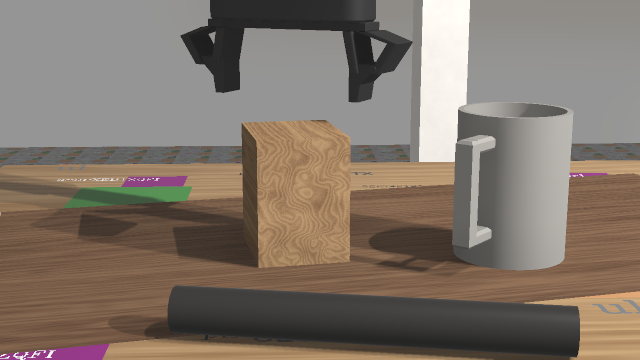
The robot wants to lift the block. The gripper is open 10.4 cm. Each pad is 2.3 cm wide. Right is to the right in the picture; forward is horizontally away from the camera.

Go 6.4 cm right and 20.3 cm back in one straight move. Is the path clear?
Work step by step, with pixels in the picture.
Path of the gripper's tip: (291, 95) to (403, 146)
Height above the table: 9.8 cm to 9.8 cm
Nothing is in the way.
Answer: Yes
